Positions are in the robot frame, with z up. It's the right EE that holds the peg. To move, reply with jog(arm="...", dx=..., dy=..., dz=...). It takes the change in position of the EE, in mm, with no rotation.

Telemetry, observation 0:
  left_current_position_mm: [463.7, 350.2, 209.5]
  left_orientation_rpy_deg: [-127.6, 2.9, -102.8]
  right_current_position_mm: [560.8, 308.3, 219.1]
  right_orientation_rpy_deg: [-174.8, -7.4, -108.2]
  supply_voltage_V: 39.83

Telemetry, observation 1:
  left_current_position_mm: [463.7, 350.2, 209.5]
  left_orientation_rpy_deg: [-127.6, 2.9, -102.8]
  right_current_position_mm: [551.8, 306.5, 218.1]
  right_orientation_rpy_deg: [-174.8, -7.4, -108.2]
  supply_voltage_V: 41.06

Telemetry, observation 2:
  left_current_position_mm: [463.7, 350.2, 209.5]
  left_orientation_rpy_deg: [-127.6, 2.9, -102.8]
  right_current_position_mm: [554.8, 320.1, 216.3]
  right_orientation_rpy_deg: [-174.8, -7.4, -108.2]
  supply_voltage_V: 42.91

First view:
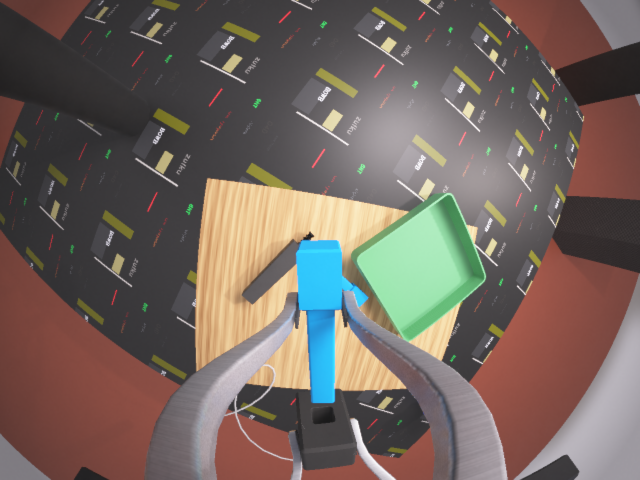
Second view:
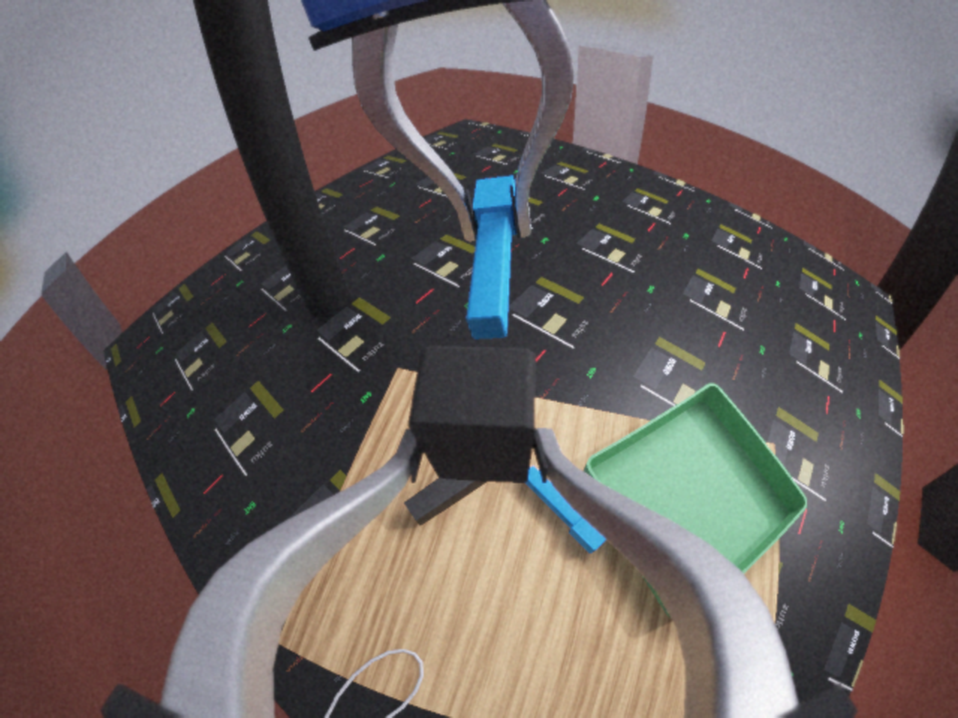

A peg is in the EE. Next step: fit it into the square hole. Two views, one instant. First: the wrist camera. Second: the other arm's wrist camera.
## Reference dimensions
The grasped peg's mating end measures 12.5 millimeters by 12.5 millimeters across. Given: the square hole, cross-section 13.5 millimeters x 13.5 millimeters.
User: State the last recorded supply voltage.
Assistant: 42.91 V
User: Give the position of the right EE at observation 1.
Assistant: [551.8, 306.5, 218.1]
